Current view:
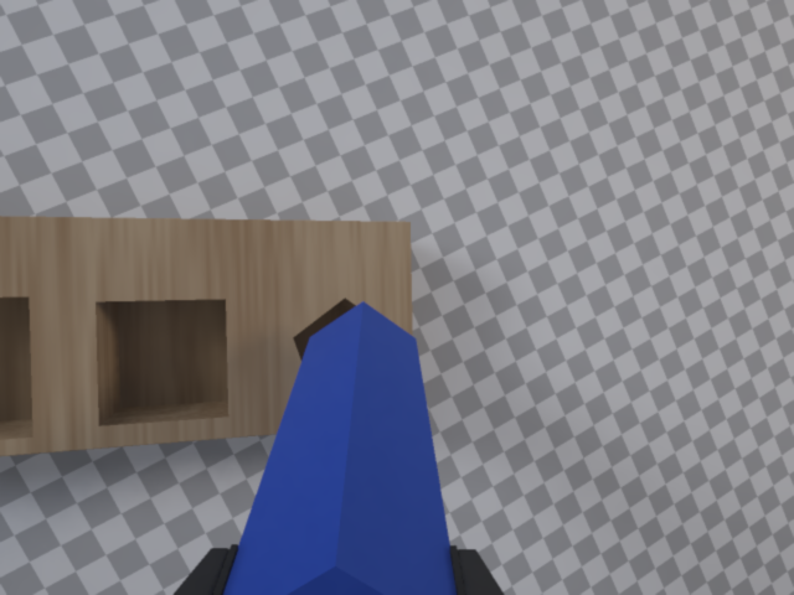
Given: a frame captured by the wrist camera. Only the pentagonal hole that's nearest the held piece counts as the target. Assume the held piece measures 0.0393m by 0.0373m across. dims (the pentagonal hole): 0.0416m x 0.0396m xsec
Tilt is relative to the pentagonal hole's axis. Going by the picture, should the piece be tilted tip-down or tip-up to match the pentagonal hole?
tip-down

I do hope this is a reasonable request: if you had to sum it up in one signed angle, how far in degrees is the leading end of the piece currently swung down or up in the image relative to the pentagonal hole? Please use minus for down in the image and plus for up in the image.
+17°

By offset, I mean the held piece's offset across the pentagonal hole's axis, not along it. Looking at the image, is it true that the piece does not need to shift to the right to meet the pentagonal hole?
Yes

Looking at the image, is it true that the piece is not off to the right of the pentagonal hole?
No

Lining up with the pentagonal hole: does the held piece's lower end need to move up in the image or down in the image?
Down

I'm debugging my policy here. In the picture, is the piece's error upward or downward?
Upward

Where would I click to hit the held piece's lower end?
[363, 353]

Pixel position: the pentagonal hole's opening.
[346, 352]

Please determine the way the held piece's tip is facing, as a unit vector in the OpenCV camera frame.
[-0.02, -0.30, 0.95]

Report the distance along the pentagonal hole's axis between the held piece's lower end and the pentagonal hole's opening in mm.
Can't tell exactly from nearly end-on: roughly 5 to 28 mm. A look from the side would help.

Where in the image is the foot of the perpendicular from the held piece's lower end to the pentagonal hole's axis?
[352, 356]

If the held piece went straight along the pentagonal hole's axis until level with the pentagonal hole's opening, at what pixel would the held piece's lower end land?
[355, 350]
